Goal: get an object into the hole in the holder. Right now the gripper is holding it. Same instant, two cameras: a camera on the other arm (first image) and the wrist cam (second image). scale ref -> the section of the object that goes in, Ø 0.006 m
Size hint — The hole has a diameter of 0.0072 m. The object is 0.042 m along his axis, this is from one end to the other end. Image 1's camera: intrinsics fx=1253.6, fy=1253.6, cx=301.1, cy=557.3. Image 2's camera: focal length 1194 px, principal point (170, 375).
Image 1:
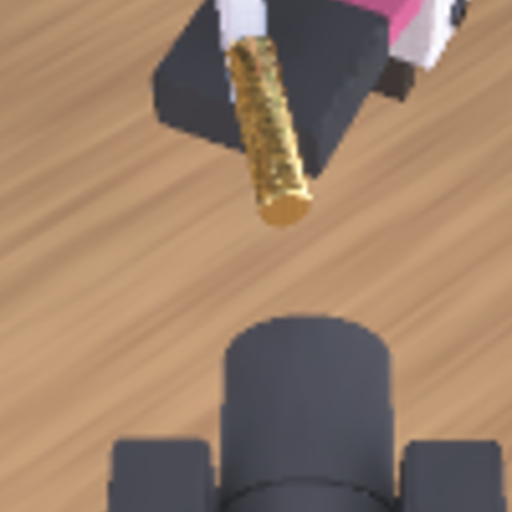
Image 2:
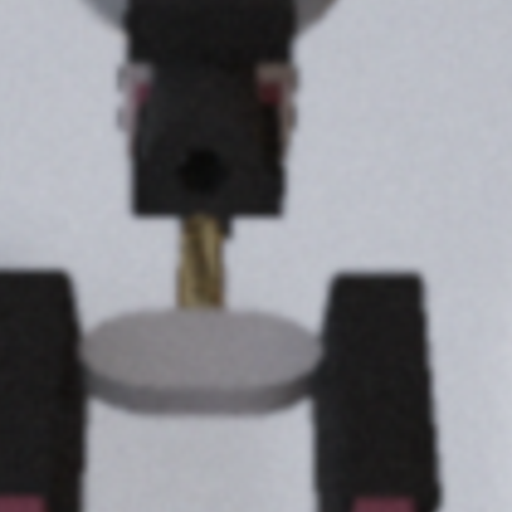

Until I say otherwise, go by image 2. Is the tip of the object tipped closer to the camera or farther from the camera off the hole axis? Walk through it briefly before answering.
Tip at (201, 237)
30 mm back along its center line: (200, 345)
If it were straight, that would be at (199, 388)
The difference has a component of 39.6 px closer to the camera
At about 7.17 px/mm, that's 39.6 / 7.17 = 5.5 mm
Its tail end leans asin(5.5 / 30) = 11° that way, so its tip points farther from the camera
Answer: Farther
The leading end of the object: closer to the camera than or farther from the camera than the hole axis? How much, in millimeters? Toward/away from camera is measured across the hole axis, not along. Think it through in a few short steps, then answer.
Image 2: tip at (201, 237), hole at (202, 173)
Image 1: tip at (285, 210), hole at (307, 365)
Let g be the gap along the axis, d the offset away from image 2's camera, and s the offset to the right in image 2
s ≈ -0.1 mm
In image 2 it looks 8.1 mm out along the axis: 0.5 g + 0.87 d = 8.1
In image 1 it looks 17.2 mm out along the axis: 0.83 g - 0.56 s = 17.2
Solving: g = 20.7 mm, d = -2.6 mm
Answer: 2.6 mm closer
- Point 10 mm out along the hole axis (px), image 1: (307, 288)
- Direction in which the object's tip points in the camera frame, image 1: [0.18, 0.89, -0.43]
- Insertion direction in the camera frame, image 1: [-0.01, 0.90, -0.43]
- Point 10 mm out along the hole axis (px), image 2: (202, 210)
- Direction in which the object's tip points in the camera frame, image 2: [0.03, -0.49, 0.87]
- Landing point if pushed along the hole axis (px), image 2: (202, 156)
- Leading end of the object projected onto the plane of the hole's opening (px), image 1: (282, 364)
